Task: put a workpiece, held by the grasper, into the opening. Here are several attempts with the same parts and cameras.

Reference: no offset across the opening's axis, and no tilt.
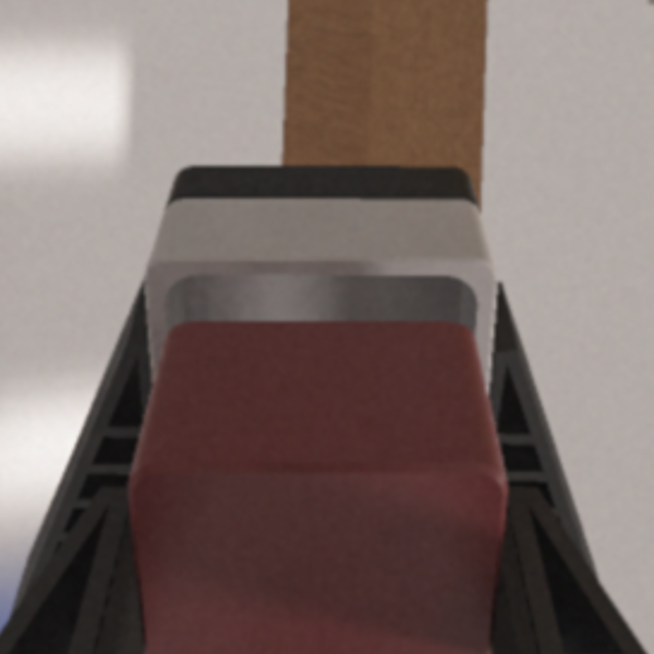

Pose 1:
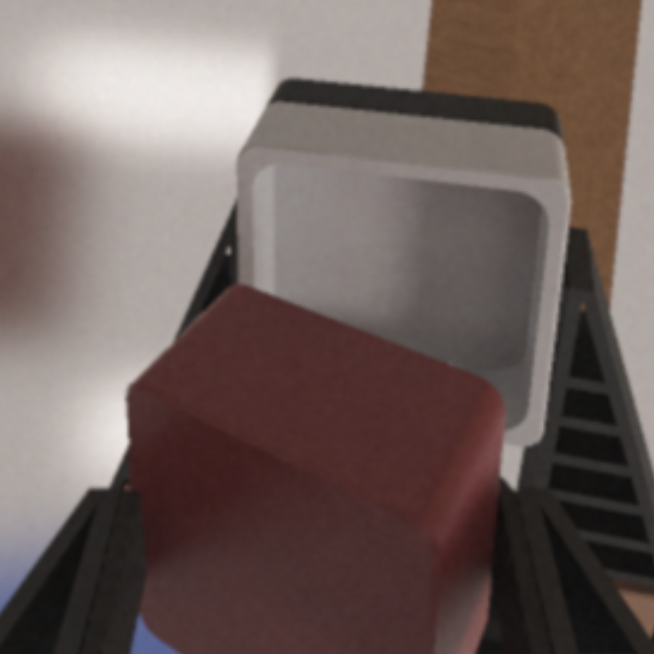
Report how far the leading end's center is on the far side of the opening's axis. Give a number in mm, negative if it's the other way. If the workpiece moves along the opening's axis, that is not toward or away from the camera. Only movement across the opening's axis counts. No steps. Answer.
10
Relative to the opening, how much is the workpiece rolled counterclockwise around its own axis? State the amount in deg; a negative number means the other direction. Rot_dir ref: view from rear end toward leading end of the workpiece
1
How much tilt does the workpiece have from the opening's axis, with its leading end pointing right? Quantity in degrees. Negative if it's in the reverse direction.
18
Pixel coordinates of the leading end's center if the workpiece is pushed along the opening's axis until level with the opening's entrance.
(372, 352)

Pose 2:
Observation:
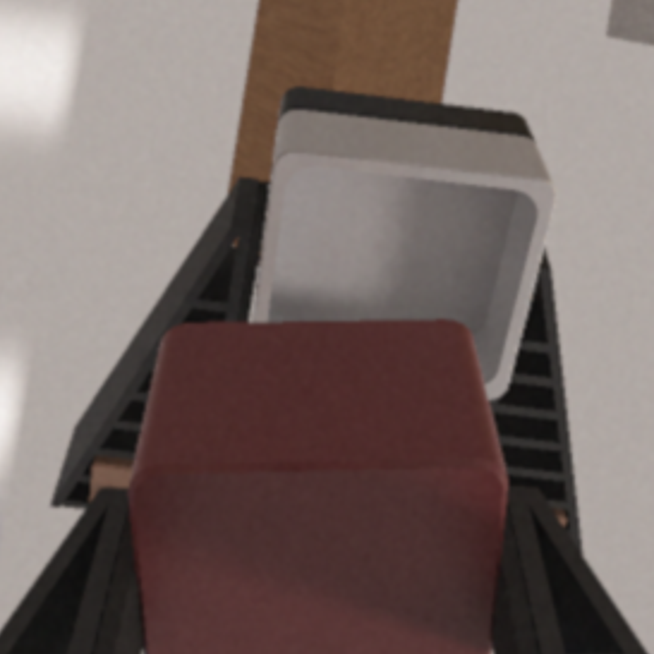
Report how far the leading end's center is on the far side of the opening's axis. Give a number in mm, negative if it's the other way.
-3
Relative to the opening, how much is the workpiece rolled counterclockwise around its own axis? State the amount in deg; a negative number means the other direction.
7
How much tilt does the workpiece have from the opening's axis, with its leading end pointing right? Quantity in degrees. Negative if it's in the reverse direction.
-1
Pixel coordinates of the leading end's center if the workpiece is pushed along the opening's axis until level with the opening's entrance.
(321, 272)

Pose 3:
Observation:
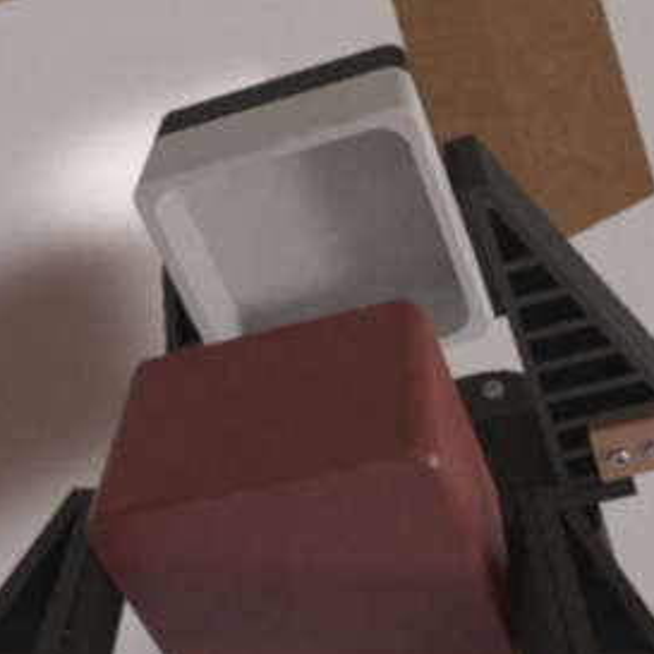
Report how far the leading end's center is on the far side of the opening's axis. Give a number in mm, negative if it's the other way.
5
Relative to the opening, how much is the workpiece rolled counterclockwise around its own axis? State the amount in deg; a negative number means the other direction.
0
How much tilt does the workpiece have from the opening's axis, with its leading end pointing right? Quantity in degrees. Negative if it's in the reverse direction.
1
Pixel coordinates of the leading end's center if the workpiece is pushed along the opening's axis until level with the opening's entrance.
(323, 287)

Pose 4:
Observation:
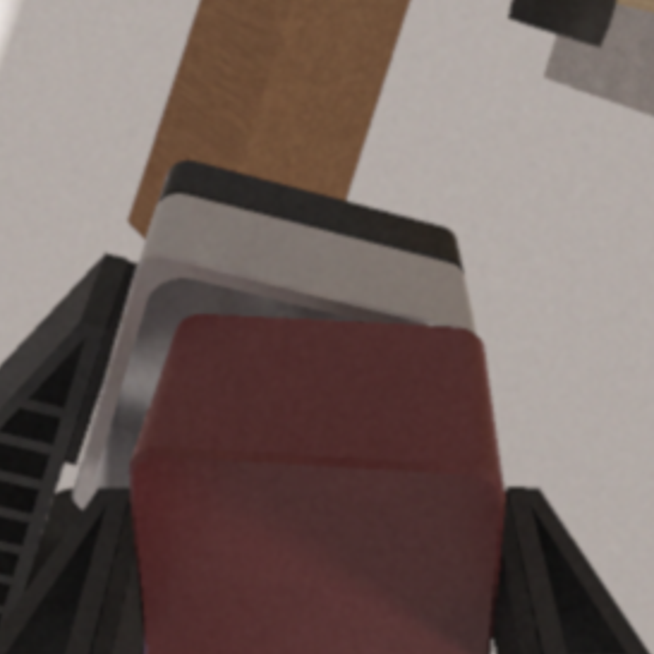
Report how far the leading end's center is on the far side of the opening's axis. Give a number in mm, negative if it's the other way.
-2
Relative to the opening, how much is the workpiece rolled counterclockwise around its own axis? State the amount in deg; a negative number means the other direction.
17
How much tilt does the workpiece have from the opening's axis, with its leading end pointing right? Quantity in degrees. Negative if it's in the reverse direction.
4
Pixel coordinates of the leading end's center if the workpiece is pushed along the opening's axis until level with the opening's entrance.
(328, 415)

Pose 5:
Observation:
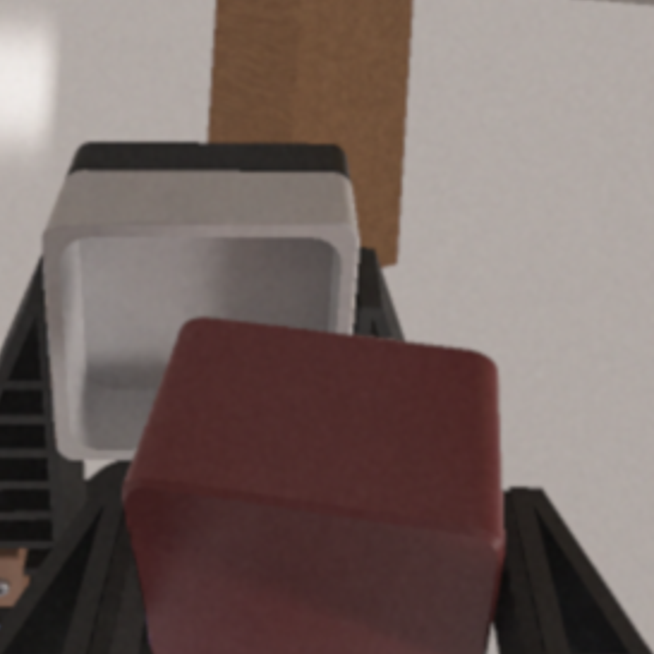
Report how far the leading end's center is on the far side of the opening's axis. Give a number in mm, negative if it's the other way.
-7
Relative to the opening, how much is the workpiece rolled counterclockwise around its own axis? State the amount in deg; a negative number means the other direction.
3
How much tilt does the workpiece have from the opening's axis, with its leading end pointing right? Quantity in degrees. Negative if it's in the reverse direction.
12
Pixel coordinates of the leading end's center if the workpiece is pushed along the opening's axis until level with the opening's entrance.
(326, 311)

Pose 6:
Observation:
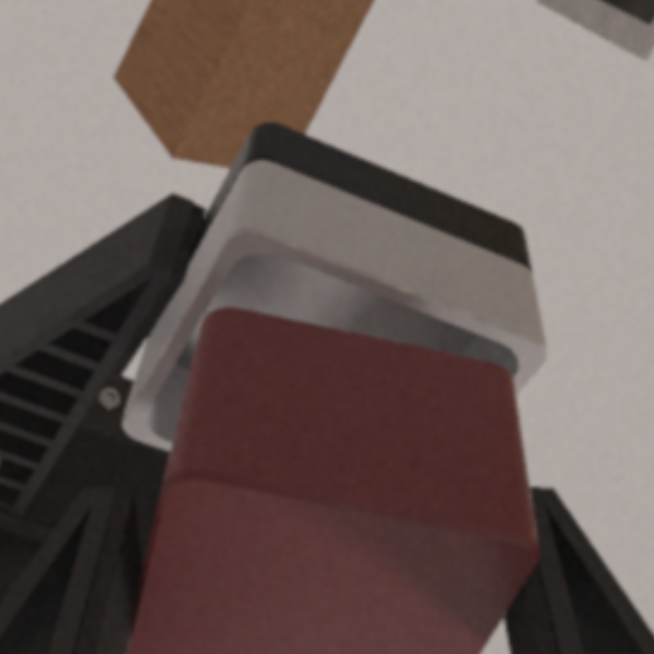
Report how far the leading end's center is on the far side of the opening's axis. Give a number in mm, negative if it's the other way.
-2
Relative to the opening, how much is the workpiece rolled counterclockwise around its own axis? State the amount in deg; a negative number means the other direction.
12
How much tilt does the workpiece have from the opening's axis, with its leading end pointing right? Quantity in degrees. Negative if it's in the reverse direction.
0
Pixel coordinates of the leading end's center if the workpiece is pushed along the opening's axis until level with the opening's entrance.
(332, 384)

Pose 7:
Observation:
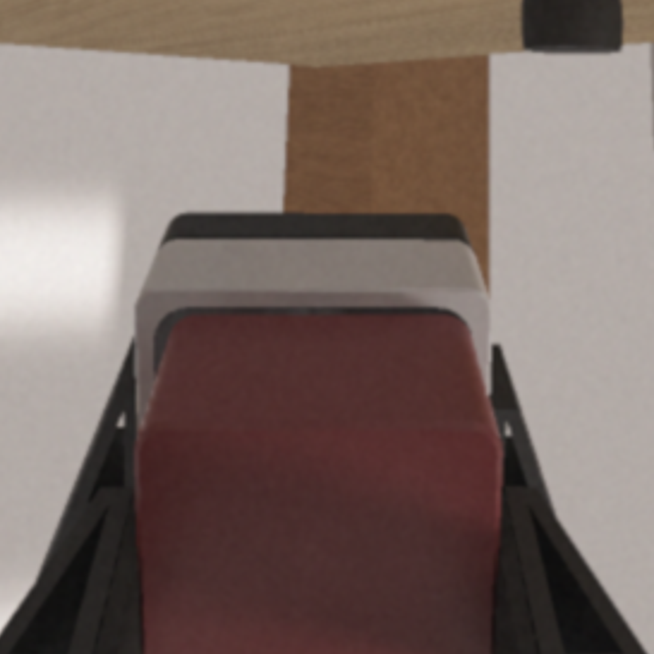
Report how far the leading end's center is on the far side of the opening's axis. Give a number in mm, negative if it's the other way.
-1
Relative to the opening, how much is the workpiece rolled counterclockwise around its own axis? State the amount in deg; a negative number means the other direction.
0
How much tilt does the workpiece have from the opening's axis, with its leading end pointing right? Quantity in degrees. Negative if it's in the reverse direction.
0
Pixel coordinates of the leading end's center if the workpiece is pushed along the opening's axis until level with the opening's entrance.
(320, 447)
